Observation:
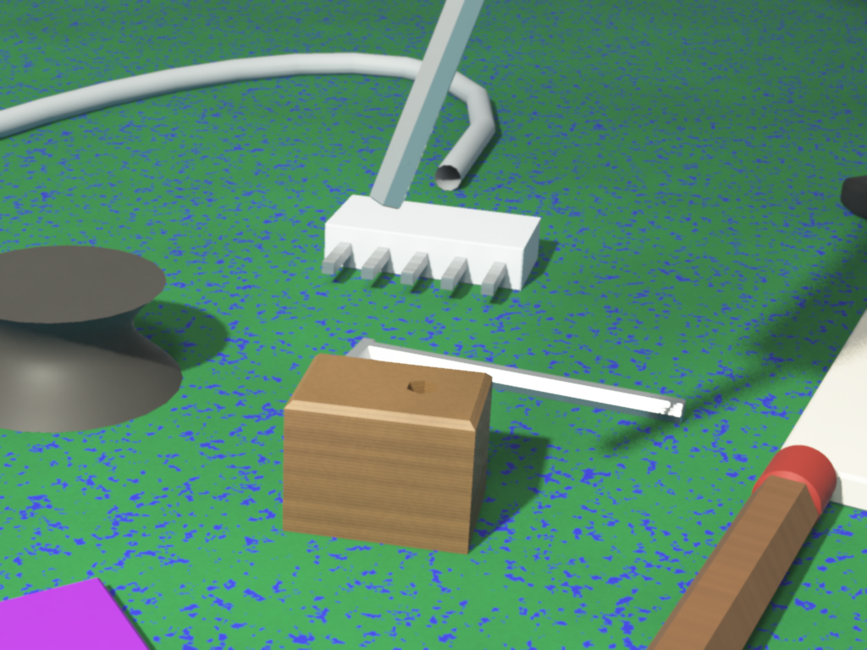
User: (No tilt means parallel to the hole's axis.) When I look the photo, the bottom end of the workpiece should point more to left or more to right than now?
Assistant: right

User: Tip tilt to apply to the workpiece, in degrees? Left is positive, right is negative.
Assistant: -18°

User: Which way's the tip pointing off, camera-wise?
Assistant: Away from the camera.

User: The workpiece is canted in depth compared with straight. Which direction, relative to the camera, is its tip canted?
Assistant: Away from the camera

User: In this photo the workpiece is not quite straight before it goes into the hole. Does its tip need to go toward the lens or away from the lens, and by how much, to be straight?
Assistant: Toward the lens, 2°

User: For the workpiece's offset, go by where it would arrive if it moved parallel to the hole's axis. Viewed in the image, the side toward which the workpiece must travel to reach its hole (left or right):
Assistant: Right

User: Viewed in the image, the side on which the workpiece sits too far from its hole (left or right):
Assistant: Left

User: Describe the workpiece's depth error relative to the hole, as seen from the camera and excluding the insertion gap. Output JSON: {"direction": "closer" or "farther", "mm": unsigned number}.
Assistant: {"direction": "closer", "mm": 35.5}

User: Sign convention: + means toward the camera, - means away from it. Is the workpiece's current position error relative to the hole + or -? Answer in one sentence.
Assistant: The error is +.

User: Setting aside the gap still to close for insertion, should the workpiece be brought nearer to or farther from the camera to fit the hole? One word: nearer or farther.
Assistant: farther
